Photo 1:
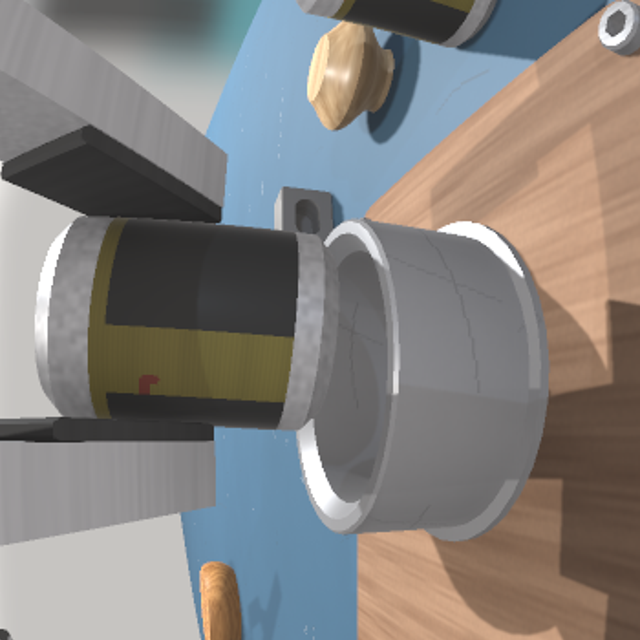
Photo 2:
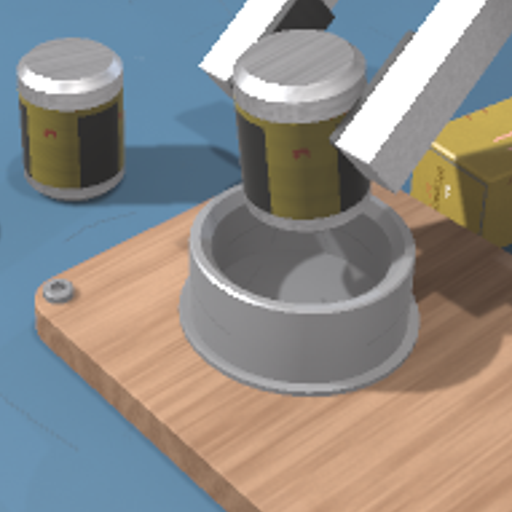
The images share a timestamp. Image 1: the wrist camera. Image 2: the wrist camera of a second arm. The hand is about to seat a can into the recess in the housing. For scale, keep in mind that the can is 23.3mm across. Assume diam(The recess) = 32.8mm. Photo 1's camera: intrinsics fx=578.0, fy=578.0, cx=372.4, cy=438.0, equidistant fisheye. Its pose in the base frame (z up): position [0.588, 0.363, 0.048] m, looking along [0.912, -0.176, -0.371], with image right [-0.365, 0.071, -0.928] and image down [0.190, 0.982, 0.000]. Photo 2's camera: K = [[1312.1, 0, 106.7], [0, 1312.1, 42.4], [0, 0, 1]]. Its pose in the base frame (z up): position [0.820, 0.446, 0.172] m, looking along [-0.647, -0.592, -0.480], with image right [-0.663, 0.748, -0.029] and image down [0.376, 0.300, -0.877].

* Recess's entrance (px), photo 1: [331, 375]
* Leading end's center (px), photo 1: [319, 334]
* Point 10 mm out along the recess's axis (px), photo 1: [255, 373]
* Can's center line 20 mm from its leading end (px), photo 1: [150, 321]
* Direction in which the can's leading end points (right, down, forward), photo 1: [0.96, 0.05, 0.29]
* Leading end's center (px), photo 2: [307, 200]
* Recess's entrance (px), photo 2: [301, 238]
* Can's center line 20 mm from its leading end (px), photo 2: [301, 110]
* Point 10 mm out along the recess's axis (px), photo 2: [303, 193]
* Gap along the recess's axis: 3.3 mm
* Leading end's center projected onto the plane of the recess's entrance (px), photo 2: [307, 215]
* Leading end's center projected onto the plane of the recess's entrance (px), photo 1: [346, 335]
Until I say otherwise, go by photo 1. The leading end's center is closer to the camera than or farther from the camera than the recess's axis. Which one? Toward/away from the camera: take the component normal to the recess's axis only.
Closer
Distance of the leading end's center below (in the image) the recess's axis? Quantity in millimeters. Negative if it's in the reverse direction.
-5.1
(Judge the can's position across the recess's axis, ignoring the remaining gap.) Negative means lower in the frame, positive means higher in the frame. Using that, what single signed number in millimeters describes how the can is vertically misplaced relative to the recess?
+5.1 mm
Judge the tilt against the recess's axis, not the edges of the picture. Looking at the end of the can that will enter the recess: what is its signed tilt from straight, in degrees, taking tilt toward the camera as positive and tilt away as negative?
6°
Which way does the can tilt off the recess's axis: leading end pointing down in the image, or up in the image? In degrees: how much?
2 deg down
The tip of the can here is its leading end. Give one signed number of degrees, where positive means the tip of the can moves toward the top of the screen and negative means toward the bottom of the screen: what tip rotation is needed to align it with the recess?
2
